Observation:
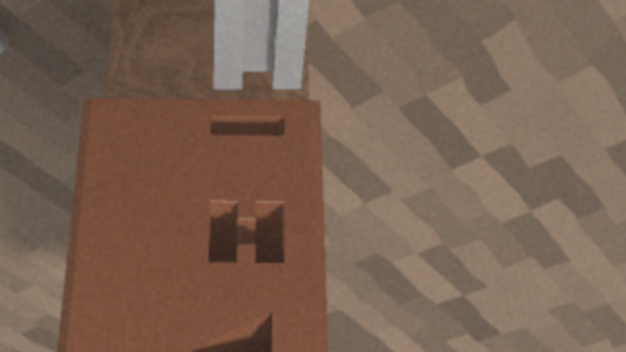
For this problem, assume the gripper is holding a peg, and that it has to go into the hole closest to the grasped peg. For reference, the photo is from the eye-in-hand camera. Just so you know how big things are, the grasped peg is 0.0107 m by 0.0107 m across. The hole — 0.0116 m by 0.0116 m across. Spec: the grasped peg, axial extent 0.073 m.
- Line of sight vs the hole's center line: 37°
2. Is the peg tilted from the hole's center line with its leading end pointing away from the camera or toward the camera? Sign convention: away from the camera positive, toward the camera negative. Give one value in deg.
-7
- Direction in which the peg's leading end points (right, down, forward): [0.00, 0.58, 0.82]
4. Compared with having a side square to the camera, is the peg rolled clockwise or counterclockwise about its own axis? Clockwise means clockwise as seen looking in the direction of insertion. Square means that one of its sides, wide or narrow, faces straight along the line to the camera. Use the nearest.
Counterclockwise
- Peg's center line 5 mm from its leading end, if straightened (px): (256, 35)
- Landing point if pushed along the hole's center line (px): (249, 236)
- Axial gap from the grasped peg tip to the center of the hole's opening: 35.9 mm
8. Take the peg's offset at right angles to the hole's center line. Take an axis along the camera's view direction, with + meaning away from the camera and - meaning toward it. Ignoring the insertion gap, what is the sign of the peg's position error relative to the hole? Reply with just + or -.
-
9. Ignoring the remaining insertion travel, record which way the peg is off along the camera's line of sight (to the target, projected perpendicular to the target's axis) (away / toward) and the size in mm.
Toward, 0.9 mm
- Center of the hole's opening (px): (246, 231)
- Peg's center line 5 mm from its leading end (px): (257, 32)
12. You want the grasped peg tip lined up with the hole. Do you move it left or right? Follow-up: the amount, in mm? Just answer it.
Left, 0.5 mm
